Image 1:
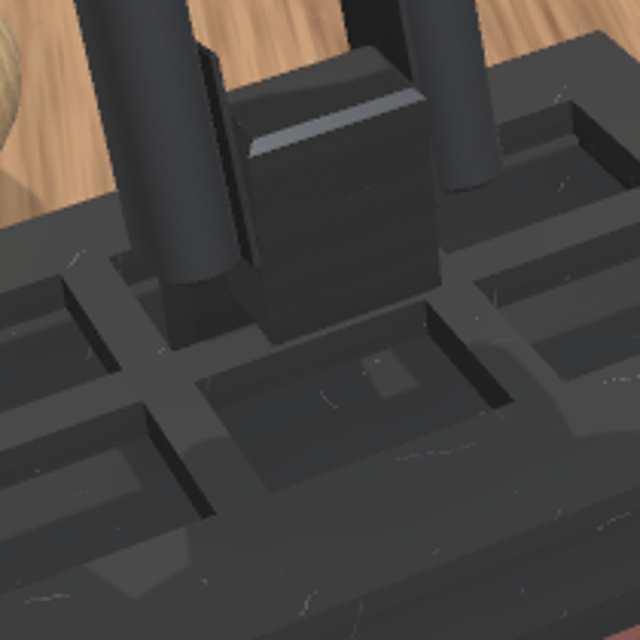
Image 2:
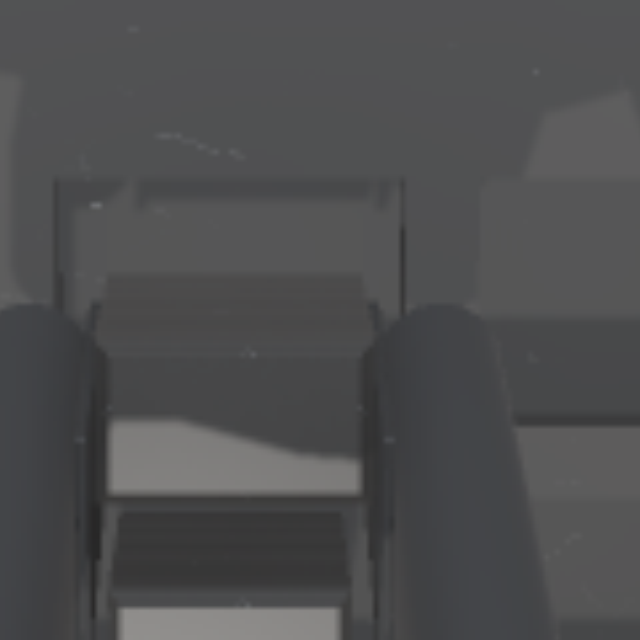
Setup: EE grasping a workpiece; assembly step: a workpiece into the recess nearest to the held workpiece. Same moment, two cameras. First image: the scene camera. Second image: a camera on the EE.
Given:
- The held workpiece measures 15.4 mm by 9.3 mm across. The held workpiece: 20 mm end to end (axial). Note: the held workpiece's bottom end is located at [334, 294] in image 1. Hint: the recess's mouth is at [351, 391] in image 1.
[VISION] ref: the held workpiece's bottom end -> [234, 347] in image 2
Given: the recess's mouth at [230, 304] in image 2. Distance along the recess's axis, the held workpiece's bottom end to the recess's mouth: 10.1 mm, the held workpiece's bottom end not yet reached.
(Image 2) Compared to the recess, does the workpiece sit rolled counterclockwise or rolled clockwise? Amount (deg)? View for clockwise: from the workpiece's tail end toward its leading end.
0°
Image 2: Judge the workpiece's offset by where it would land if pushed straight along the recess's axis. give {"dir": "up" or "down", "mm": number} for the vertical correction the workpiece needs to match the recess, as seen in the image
{"dir": "up", "mm": 1}
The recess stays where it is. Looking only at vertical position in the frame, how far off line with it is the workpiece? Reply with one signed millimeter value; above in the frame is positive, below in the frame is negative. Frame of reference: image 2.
-1 mm
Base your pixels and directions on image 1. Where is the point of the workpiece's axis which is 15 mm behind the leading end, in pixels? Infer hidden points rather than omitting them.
[318, 145]
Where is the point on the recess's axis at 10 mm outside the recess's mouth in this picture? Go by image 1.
[341, 298]
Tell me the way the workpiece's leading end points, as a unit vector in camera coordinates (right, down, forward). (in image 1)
[0.11, 0.85, 0.51]
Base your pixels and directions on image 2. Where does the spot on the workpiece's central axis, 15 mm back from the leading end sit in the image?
[234, 403]
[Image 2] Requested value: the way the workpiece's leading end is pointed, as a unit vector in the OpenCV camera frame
[0.00, -0.16, 0.99]
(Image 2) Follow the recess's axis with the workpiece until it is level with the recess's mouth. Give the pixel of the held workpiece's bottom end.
[234, 314]
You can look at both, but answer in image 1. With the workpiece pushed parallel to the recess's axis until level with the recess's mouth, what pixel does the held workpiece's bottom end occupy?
[345, 388]
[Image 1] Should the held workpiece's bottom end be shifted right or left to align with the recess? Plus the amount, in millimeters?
1 mm right
